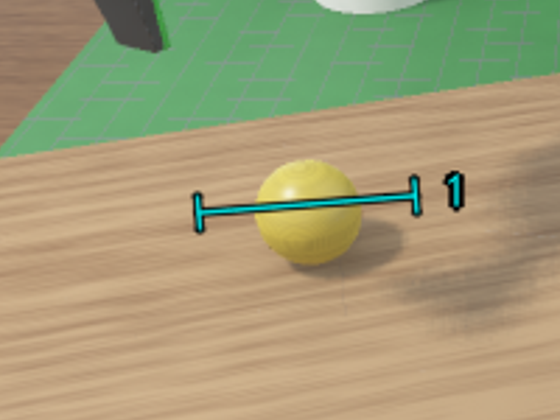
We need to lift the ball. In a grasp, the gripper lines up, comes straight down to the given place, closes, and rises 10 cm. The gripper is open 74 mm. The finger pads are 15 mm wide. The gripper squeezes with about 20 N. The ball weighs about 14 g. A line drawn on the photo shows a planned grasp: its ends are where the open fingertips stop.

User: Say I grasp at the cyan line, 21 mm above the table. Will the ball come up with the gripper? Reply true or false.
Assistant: true
